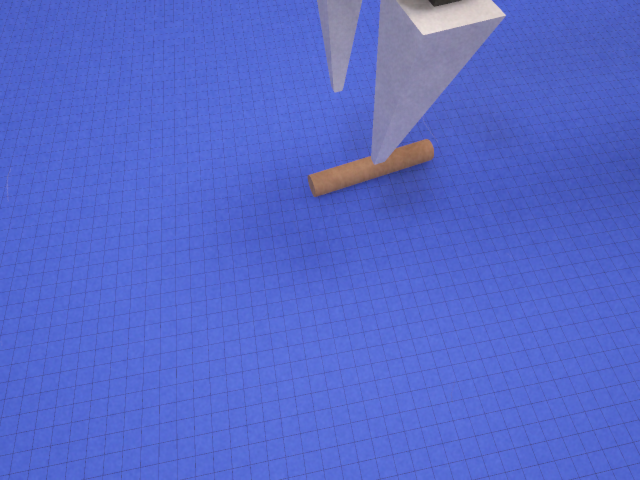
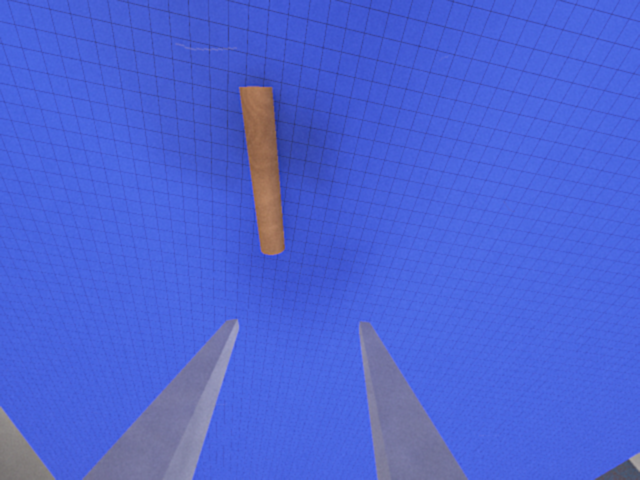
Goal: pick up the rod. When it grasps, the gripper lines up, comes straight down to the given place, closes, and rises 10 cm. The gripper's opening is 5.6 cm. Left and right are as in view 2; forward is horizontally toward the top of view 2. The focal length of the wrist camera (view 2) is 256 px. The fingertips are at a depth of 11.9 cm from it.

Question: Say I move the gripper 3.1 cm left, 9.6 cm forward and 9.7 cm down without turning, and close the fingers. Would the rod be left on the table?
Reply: No

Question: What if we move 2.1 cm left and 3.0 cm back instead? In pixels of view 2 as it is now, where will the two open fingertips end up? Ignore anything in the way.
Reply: (208, 364) and (315, 366)

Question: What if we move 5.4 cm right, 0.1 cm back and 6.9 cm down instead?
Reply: (343, 249) and (424, 250)

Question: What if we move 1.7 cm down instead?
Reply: (248, 297) and (355, 299)

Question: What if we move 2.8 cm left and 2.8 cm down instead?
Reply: (203, 283) and (302, 285)

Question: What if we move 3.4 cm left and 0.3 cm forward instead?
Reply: (164, 317) and (286, 319)

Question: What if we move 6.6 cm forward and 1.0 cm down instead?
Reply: (218, 175) and (369, 177)

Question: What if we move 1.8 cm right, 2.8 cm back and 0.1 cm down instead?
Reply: (281, 360) and (388, 362)

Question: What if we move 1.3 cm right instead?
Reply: (265, 323) and (386, 325)
